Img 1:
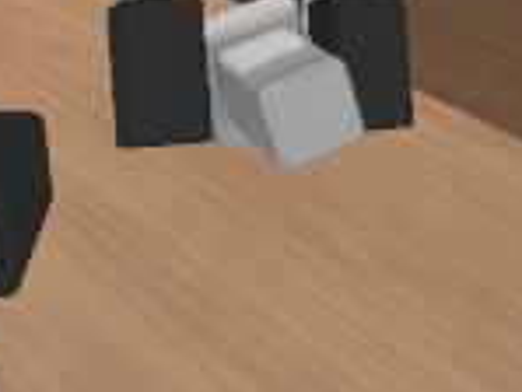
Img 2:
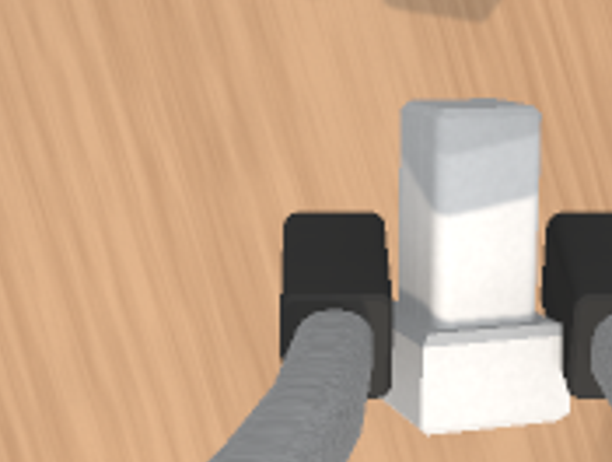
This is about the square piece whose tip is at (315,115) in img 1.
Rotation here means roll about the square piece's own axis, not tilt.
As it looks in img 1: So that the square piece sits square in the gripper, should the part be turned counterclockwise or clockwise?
Clockwise

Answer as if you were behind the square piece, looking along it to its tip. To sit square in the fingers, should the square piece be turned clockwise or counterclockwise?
Counterclockwise

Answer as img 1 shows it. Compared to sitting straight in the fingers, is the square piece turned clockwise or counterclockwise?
Counterclockwise
